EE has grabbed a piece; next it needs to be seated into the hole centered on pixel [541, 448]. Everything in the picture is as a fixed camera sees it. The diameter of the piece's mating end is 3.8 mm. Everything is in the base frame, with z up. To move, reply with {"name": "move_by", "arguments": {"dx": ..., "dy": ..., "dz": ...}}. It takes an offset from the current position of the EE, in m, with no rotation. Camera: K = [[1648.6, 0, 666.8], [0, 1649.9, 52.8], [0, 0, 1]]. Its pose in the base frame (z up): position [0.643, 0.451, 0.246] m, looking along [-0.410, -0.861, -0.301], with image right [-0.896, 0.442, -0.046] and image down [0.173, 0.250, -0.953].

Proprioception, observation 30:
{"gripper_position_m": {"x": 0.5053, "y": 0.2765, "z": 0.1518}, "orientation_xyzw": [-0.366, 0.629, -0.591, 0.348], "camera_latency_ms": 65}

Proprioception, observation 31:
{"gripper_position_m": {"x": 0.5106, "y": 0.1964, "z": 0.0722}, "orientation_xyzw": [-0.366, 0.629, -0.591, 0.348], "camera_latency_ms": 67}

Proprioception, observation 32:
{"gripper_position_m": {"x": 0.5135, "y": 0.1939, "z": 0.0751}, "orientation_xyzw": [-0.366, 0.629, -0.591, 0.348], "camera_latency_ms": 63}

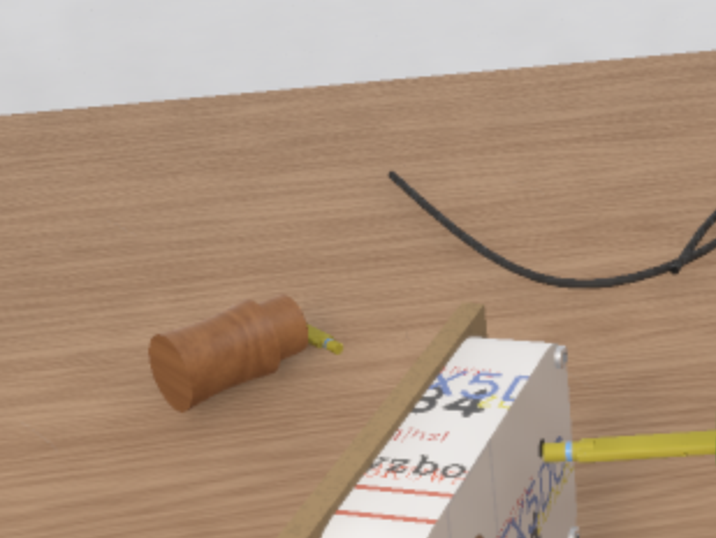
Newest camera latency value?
63 ms
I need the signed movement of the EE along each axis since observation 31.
{"x": 0.0029, "y": -0.0025, "z": 0.0029}
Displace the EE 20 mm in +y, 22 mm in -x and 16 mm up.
{"name": "move_by", "arguments": {"dx": -0.0220, "dy": 0.0200, "dz": 0.0160}}
